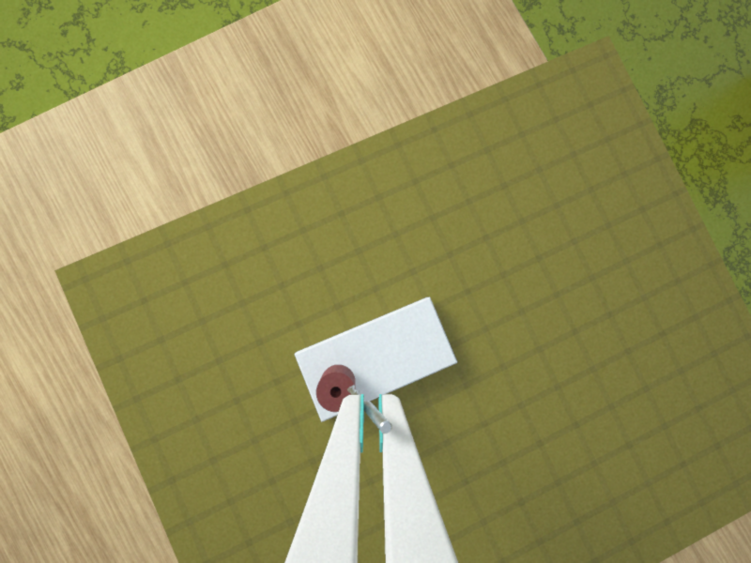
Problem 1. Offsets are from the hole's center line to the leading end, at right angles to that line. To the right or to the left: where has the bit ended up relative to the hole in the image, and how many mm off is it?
To the right, 7.1 mm
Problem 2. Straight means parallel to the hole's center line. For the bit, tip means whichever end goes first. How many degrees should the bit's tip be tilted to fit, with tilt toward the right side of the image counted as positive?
11°
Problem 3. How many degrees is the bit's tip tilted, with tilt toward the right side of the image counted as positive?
-11°
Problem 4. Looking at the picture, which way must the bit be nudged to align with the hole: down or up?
Down
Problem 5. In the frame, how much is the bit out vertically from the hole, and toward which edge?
4.0 mm, toward the top edge
